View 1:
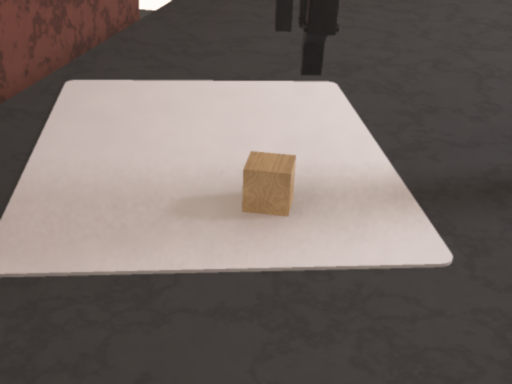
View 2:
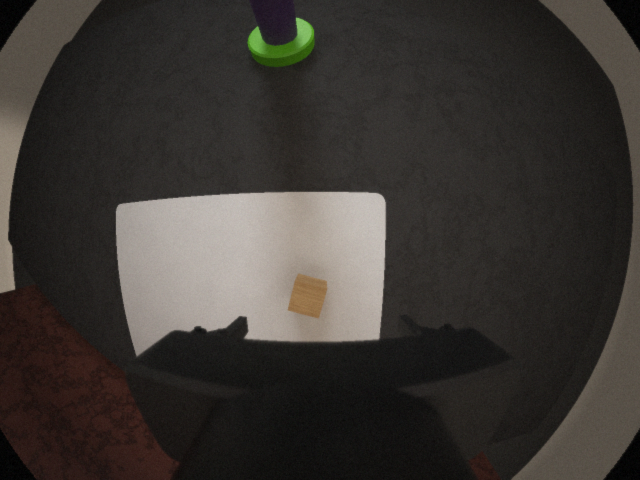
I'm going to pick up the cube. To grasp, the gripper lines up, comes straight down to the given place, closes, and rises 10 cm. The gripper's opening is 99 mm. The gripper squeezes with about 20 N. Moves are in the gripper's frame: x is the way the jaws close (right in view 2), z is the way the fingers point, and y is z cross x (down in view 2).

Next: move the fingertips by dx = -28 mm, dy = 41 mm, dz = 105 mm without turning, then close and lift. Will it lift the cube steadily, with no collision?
No

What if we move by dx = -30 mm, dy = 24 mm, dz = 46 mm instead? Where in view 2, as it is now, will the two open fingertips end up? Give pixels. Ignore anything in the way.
(234, 325) and (346, 328)

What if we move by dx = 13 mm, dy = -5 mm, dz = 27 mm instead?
(273, 304) and (402, 301)

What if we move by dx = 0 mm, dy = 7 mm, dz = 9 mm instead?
(252, 329) and (393, 327)

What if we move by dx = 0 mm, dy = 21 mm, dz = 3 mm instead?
(252, 349) and (393, 348)

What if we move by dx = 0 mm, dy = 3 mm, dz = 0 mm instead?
(248, 328) and (397, 326)

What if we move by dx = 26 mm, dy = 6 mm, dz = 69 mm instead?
(296, 301) and (400, 298)

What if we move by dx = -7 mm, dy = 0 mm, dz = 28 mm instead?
(249, 309) and (377, 309)

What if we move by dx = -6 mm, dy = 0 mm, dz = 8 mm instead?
(242, 319) and (385, 319)
